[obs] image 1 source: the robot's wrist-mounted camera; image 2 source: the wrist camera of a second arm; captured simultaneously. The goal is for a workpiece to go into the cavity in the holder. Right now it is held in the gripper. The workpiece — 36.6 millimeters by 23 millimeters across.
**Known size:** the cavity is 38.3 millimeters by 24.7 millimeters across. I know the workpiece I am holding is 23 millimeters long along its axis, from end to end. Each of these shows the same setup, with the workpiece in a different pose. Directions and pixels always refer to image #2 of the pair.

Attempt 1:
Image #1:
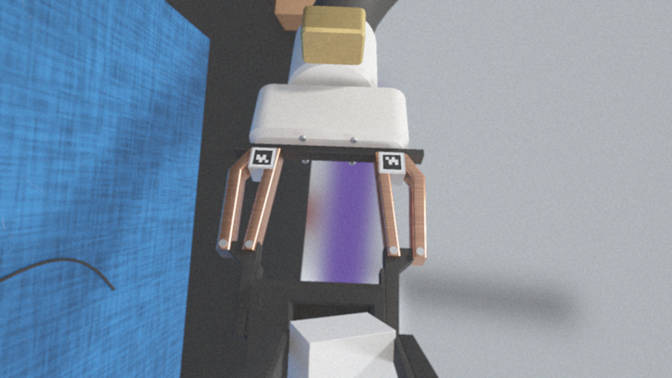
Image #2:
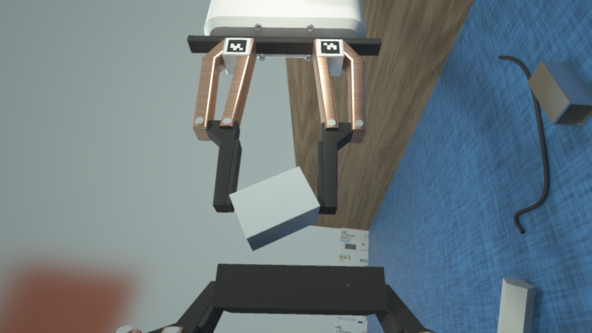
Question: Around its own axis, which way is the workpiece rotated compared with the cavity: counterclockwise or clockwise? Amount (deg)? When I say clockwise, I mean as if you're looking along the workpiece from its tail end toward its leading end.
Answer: 0.0 degrees

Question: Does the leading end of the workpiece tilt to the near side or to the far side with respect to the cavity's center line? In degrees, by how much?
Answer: near side, 1.6 degrees

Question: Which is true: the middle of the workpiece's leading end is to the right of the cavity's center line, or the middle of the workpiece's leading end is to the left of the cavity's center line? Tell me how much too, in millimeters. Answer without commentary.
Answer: right, 0.1 mm
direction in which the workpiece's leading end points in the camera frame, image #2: [0.42, 0.79, -0.44]

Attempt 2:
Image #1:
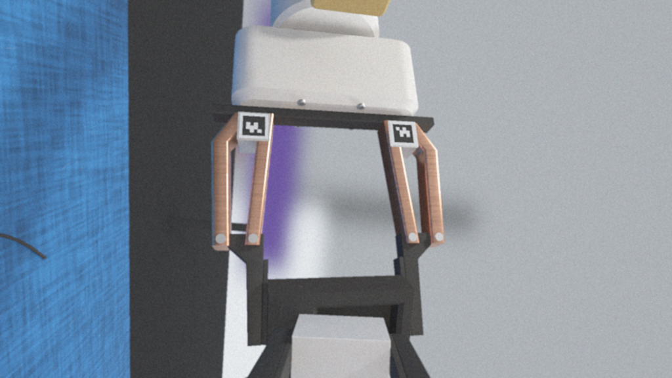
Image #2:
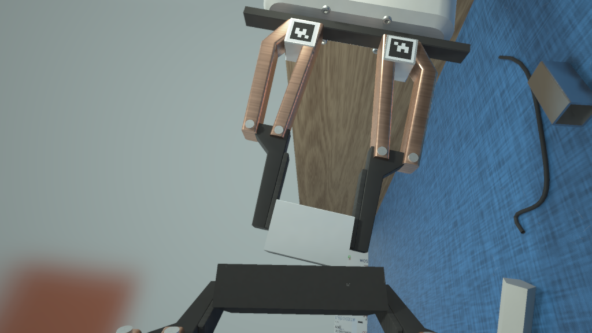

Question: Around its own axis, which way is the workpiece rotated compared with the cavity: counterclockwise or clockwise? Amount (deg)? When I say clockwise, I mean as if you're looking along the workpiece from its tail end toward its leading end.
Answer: 0.0 degrees

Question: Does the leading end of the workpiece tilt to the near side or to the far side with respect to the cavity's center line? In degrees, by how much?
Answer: far side, 10.2 degrees

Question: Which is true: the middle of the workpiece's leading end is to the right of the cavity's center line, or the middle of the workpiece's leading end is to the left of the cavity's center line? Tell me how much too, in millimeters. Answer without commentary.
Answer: right, 9.5 mm
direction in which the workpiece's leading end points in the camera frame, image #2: [-0.23, 0.92, -0.31]
